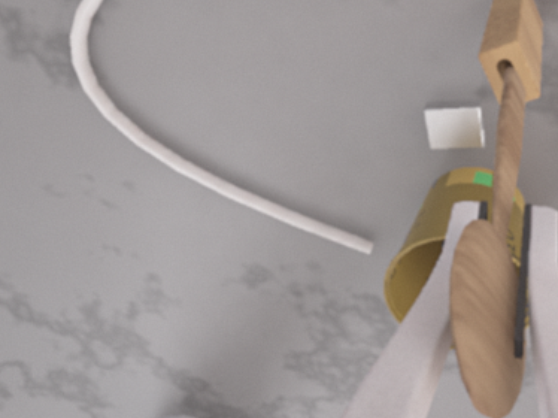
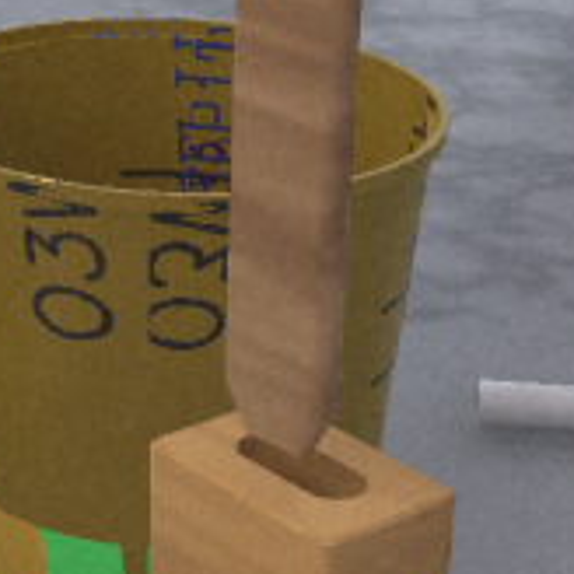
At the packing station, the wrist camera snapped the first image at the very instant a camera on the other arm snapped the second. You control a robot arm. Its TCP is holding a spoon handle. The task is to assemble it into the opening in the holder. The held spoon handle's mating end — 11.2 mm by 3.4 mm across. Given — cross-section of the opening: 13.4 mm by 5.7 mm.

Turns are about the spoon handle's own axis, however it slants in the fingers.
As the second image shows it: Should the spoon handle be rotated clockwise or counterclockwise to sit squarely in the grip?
Clockwise
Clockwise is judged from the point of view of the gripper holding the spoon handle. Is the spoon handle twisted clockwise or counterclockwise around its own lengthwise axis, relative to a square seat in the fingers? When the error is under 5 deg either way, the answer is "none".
Counterclockwise
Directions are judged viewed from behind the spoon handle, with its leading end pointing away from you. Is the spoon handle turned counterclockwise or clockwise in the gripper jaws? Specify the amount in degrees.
Counterclockwise, 28 deg
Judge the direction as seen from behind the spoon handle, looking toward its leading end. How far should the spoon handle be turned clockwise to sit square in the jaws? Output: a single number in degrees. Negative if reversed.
28
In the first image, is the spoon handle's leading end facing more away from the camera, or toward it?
Away
